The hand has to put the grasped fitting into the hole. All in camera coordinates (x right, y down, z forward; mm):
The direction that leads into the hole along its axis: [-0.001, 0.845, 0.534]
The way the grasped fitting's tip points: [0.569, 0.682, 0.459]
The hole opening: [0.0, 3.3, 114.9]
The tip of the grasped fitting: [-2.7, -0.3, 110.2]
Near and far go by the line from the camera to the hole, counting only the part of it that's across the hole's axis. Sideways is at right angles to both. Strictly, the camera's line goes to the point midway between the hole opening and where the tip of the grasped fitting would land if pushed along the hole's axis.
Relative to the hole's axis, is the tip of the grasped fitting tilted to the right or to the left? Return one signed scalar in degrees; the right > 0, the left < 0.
35

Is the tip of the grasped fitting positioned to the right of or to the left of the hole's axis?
Left

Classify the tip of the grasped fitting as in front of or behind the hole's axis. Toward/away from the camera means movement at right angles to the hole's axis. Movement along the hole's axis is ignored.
In front

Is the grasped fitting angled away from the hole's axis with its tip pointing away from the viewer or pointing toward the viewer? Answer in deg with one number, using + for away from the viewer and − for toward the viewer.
1
